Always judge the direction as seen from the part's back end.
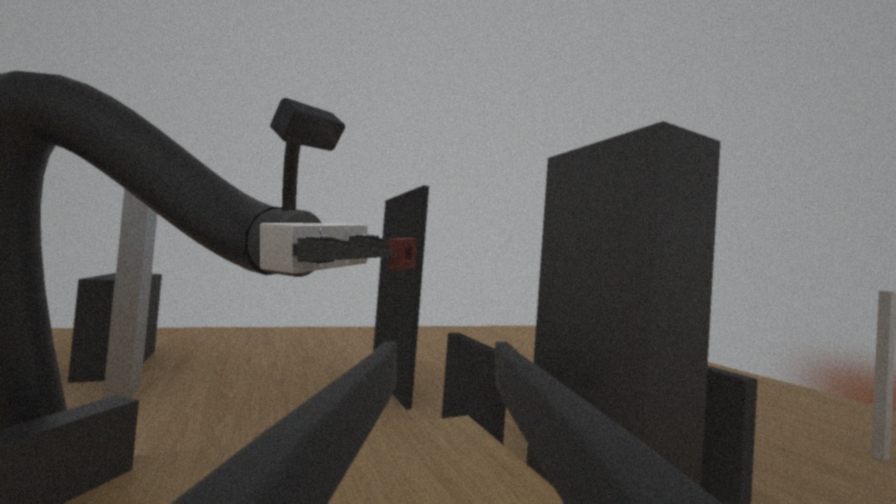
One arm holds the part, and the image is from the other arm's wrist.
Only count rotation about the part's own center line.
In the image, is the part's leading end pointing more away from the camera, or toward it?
toward

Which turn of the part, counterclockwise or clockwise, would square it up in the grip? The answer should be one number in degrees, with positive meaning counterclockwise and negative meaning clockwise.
0
